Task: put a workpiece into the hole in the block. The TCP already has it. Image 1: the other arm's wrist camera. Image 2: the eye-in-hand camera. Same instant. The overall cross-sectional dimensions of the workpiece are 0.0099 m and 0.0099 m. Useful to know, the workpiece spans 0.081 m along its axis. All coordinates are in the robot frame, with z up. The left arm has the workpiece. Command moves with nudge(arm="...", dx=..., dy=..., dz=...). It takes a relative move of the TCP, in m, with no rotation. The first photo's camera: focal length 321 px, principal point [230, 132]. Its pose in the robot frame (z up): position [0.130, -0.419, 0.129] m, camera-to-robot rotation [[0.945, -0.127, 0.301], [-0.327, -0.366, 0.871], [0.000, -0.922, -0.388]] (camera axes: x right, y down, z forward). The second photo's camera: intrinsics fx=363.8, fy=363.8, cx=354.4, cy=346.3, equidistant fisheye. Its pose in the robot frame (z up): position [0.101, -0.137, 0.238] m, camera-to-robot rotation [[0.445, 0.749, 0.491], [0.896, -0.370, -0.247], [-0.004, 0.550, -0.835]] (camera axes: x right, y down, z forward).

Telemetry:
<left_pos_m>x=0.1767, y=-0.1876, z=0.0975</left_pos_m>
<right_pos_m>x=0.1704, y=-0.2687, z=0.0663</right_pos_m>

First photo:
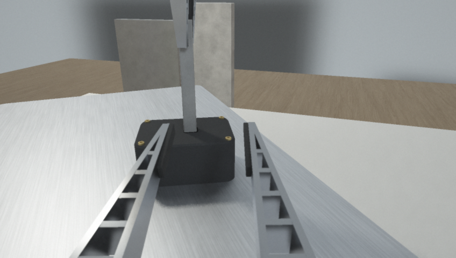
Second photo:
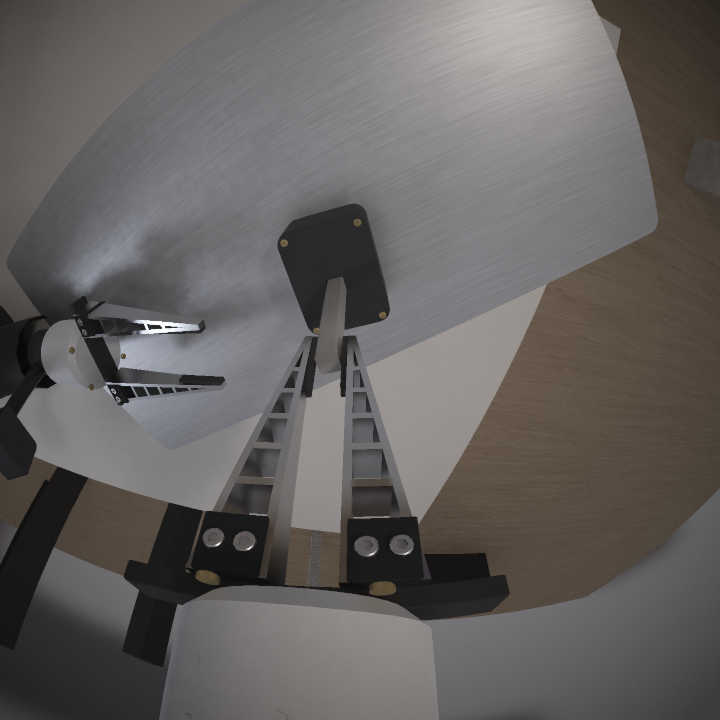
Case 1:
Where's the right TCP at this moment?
x=0.1704, y=-0.2687, z=0.0663
